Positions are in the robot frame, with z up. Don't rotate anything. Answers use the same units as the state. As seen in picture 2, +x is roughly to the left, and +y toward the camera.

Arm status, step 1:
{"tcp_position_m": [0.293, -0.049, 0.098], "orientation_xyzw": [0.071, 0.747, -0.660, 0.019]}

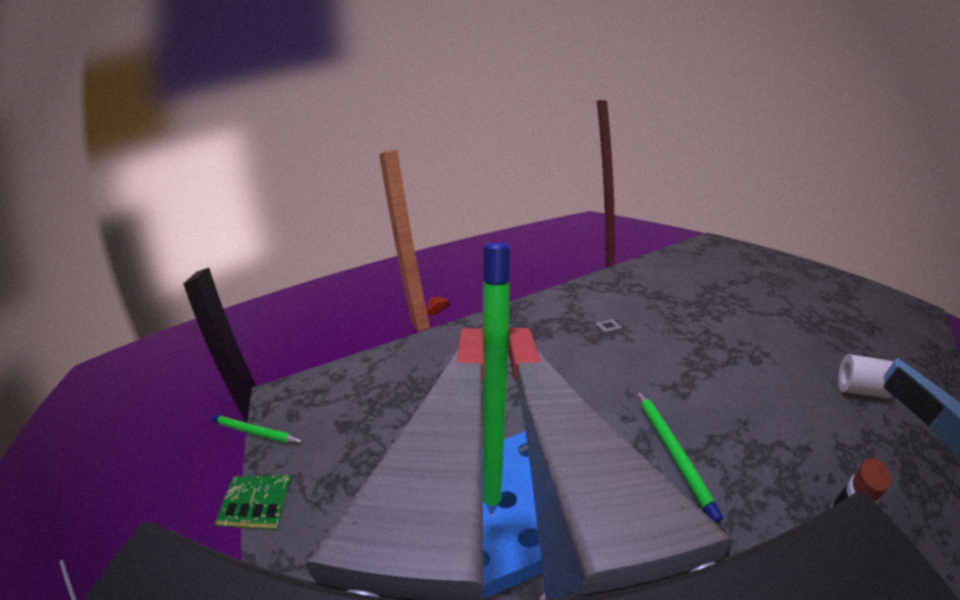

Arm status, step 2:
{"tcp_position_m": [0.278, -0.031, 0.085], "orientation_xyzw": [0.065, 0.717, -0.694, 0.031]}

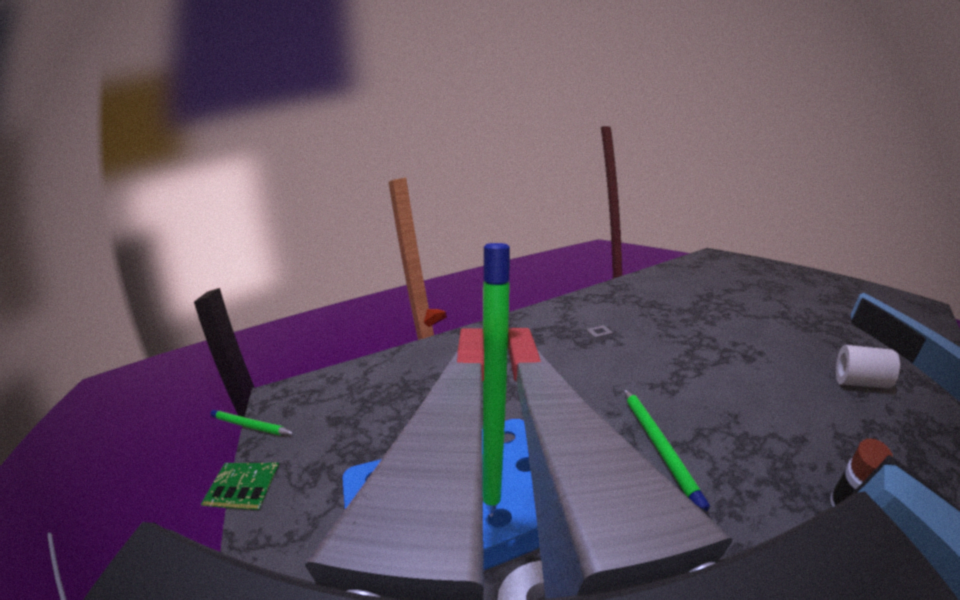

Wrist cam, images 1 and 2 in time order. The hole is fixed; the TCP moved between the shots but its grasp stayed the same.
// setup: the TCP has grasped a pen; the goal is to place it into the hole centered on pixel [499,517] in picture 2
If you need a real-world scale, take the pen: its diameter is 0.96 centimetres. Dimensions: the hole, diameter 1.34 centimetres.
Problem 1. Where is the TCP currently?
[0.278, -0.031, 0.085]

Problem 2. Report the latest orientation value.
[0.065, 0.717, -0.694, 0.031]

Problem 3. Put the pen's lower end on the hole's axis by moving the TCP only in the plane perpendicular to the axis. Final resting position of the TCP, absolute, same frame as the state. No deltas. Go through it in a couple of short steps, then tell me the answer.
Now at [0.278, -0.031, 0.085]
Move by [-0.004, 0.001, 0.000]
x: 0.278 - 0.004 = 0.274
y: -0.031 + 0.001 = -0.030
z: 0.085 + 0.000 = 0.085
Answer: [0.274, -0.030, 0.085]

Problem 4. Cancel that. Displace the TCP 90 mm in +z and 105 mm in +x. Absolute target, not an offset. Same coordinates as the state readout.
[0.383, -0.031, 0.175]
